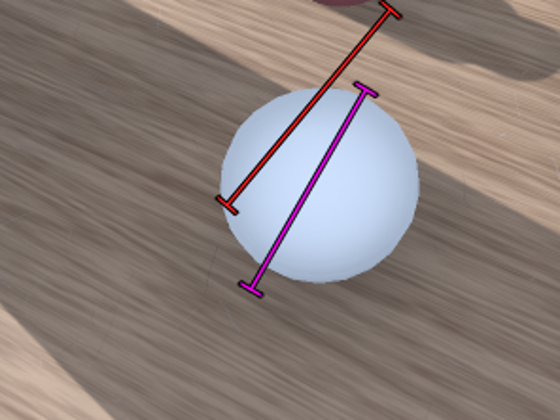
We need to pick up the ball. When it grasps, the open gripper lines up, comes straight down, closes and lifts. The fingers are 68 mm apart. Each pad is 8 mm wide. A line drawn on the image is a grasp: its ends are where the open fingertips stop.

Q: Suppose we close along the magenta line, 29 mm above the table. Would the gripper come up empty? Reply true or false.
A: false
